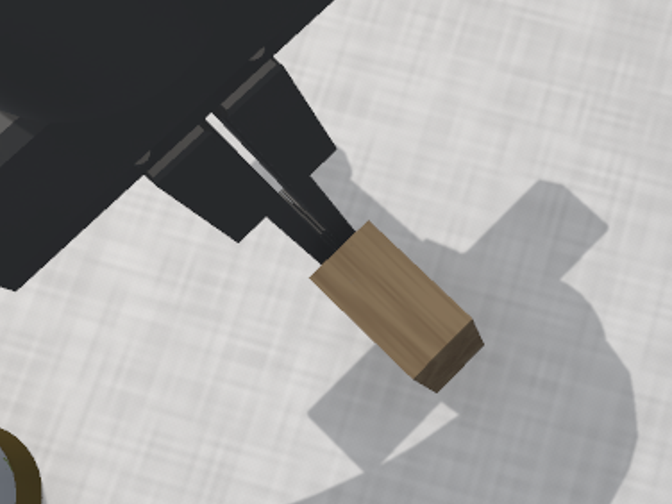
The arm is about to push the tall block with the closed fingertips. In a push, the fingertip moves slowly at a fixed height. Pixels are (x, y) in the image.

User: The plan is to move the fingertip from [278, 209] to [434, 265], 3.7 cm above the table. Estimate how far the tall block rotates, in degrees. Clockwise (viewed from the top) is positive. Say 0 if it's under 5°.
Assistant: 34
